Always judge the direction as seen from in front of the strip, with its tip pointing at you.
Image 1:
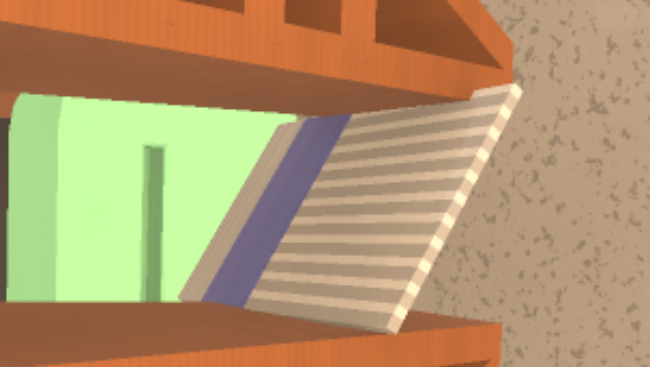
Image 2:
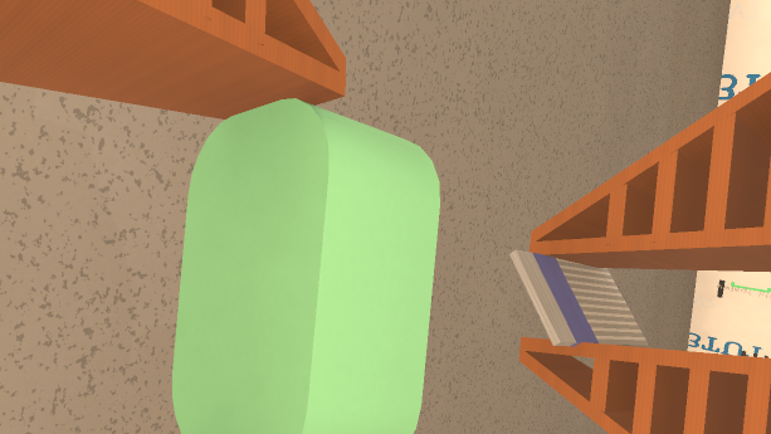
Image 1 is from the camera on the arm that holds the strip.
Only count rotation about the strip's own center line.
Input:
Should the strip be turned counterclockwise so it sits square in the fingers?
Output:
no
